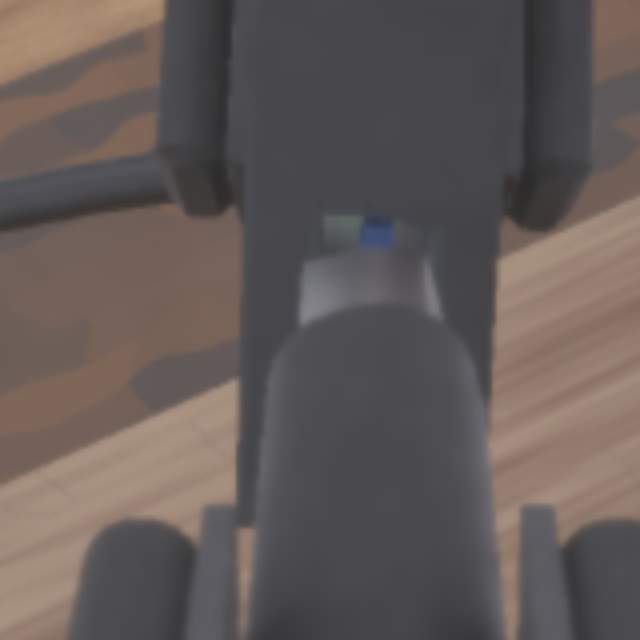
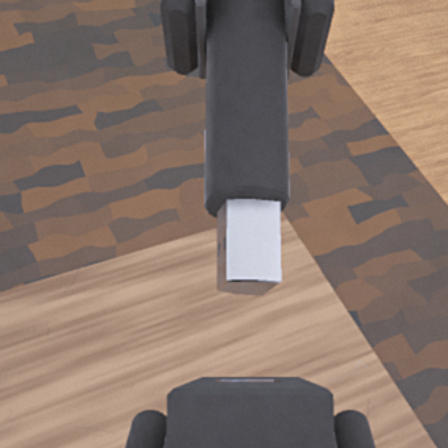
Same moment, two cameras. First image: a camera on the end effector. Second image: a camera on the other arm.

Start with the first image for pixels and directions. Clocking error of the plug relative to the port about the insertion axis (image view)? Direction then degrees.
CCW 17 deg

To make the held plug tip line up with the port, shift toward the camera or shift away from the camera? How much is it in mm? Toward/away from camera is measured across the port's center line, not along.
Away, 2.4 mm

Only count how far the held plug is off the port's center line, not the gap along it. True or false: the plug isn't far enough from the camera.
True

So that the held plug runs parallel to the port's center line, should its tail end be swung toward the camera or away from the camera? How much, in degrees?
Toward, 8°

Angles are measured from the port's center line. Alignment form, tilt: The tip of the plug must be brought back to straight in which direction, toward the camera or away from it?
The tip must be brought back 8° away from the camera.
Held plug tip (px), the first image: (378, 303)
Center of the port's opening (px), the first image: (375, 275)
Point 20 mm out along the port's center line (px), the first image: (375, 384)
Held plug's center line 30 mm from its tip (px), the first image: (378, 593)
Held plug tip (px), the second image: (246, 288)
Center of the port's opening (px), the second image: (247, 380)
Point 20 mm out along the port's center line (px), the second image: (247, 239)
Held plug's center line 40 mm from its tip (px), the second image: (245, 38)
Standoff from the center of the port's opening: 12.7 mm
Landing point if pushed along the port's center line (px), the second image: (246, 381)
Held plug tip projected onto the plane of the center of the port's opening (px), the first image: (378, 242)

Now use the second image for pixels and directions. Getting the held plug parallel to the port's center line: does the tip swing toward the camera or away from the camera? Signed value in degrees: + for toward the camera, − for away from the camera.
-8

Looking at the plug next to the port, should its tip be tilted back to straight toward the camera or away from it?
Its tip should be tilted back away from the camera.
